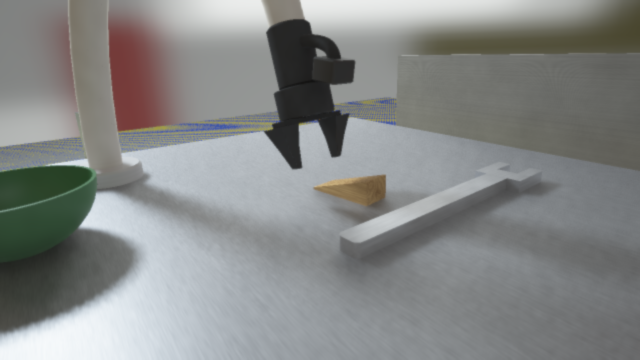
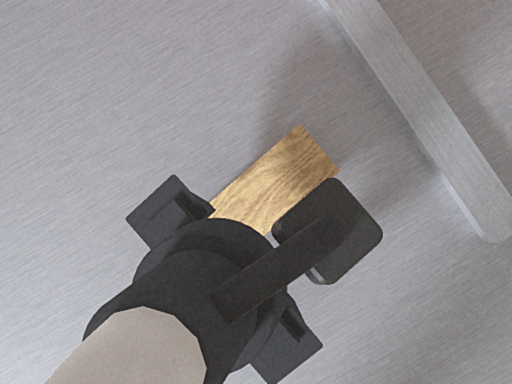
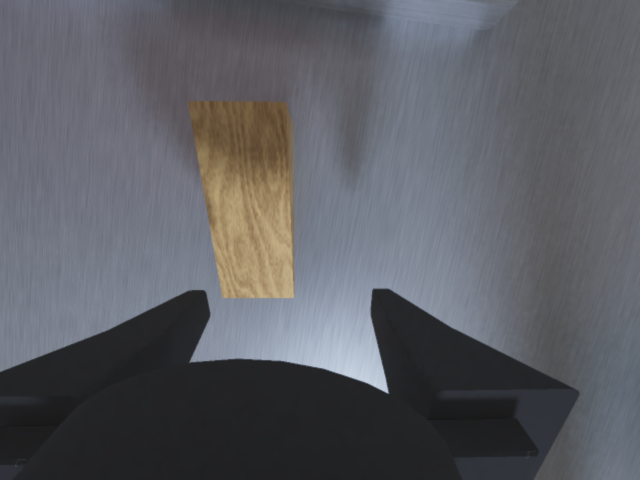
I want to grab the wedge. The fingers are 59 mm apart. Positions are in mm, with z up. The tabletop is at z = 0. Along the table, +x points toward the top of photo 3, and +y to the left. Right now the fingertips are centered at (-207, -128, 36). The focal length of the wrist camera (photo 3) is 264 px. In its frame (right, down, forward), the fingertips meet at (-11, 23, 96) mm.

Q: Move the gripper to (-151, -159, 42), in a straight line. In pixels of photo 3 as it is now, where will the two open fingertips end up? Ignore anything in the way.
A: (288, 137) and (476, 136)

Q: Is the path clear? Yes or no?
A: Yes
